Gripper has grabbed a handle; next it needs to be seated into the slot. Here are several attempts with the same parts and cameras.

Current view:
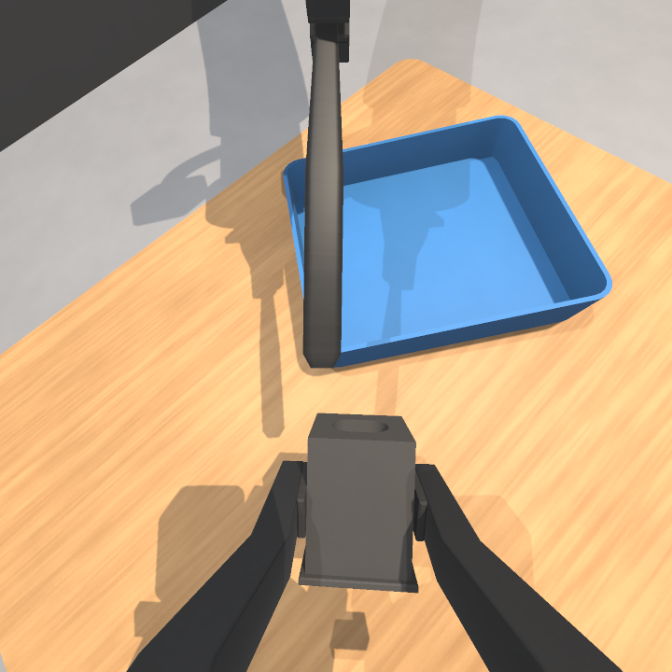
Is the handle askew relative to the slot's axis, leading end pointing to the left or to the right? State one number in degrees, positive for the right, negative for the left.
1
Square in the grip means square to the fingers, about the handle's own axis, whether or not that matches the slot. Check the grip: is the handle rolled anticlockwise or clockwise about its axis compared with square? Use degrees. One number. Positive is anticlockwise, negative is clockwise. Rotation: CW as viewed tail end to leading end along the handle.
8
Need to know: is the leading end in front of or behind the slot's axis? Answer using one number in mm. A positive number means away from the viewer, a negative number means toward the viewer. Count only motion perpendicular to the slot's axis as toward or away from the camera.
0
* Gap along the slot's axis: 17 mm

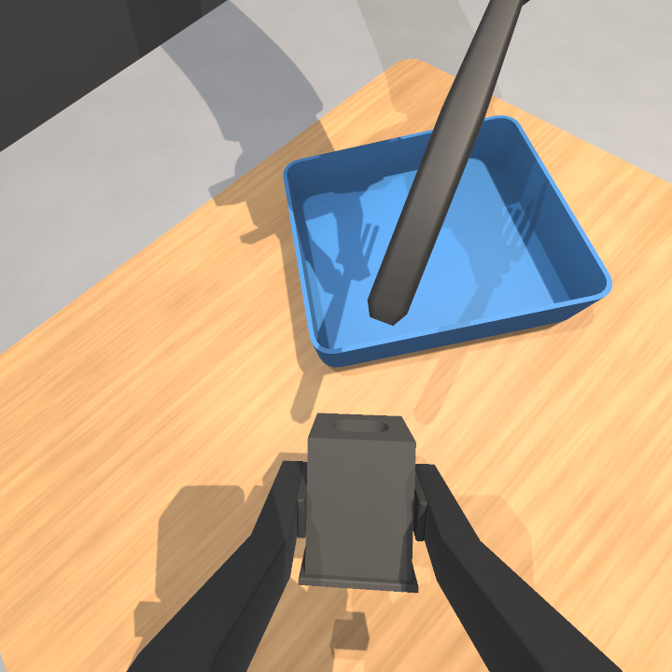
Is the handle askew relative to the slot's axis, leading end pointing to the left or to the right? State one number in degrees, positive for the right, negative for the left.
-20
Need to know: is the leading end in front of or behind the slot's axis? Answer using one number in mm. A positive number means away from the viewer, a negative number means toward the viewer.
-6
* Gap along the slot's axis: 30 mm

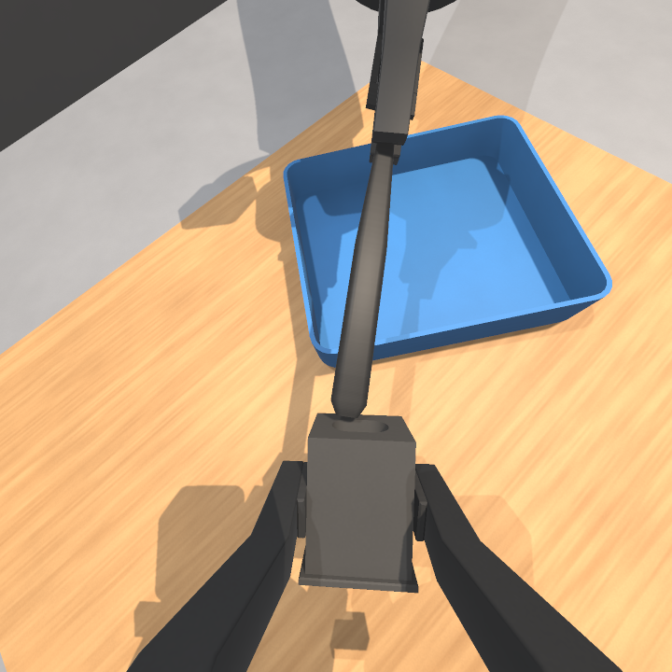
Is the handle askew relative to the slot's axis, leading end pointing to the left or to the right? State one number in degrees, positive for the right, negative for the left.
-7
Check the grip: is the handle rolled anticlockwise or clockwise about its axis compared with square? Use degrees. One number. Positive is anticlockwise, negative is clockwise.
7
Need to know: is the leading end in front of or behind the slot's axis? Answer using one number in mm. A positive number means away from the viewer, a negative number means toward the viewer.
2
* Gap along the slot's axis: 2 mm

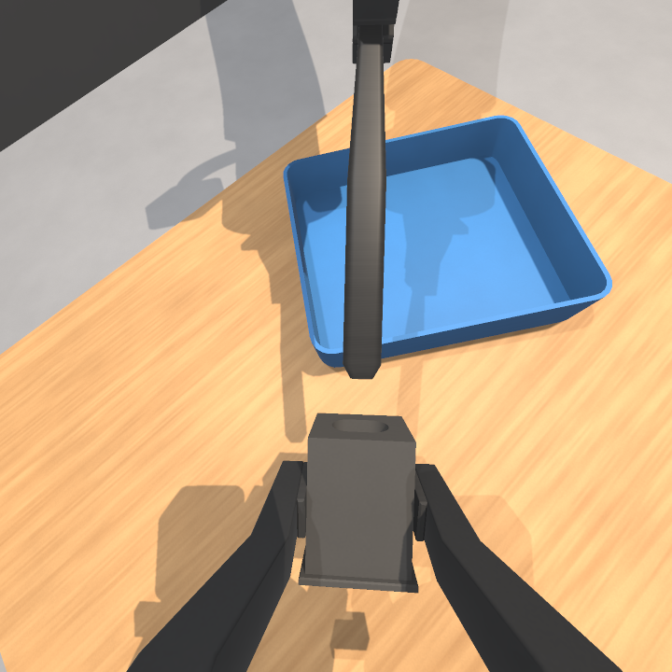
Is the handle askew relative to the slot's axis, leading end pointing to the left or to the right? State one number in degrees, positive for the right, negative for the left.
0
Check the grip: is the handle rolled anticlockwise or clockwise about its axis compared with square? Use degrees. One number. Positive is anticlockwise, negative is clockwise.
0
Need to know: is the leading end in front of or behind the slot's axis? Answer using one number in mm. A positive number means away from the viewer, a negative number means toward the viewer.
0
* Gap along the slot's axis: 14 mm
